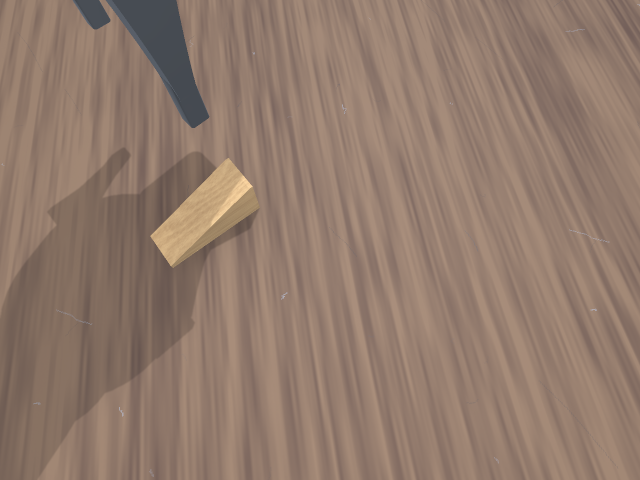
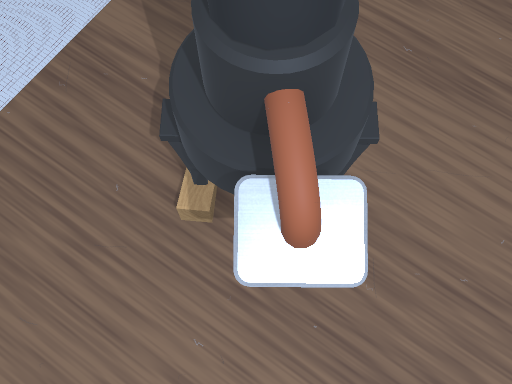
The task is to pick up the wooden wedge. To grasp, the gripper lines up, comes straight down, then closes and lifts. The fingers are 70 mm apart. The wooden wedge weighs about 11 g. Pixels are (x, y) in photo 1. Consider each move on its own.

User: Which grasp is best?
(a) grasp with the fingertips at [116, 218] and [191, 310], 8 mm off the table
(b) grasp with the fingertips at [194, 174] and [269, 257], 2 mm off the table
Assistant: (b)

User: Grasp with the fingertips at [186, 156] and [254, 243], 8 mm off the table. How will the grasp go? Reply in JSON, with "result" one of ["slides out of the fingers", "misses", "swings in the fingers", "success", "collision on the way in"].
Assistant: {"result": "success"}

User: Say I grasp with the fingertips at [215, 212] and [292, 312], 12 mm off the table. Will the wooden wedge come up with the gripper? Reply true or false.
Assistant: false

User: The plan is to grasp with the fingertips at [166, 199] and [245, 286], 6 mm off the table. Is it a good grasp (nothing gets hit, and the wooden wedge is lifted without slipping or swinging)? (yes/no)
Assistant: yes

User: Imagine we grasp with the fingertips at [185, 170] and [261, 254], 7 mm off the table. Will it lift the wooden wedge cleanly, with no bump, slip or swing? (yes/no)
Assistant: yes

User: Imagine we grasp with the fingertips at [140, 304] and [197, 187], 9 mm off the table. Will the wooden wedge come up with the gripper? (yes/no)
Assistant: no

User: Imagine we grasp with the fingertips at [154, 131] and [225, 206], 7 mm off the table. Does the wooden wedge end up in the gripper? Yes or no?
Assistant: No

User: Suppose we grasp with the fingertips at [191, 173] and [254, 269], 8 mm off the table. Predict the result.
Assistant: It's held firmly, and lifts cleanly.

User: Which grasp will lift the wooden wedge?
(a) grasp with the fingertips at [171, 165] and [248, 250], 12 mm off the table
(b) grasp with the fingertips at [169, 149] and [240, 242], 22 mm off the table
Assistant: (a)
